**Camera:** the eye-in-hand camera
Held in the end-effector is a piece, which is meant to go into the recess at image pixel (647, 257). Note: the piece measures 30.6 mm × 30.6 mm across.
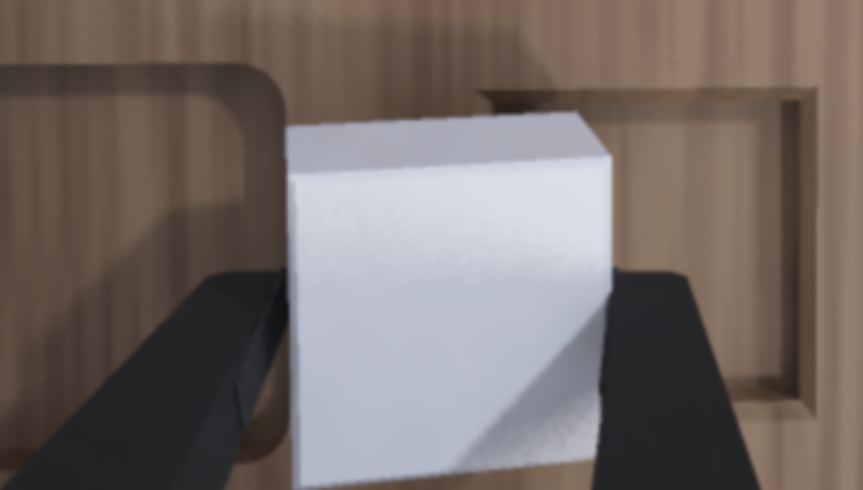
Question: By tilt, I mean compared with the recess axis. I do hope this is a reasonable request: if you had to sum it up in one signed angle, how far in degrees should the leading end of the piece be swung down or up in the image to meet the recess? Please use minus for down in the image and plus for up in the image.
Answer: -3°
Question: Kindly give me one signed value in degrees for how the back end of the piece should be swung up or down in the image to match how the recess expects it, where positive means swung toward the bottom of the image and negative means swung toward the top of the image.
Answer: -3°
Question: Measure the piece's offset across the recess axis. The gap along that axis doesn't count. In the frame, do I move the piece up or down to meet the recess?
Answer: down
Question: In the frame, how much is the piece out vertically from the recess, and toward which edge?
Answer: 2.3 mm, toward the top edge
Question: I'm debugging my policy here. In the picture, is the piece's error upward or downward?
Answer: Upward
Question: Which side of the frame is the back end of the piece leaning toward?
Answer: Right
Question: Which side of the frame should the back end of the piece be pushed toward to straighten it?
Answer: Left
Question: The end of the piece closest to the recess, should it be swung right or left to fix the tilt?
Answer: It should be swung right.
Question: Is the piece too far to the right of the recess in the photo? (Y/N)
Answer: N
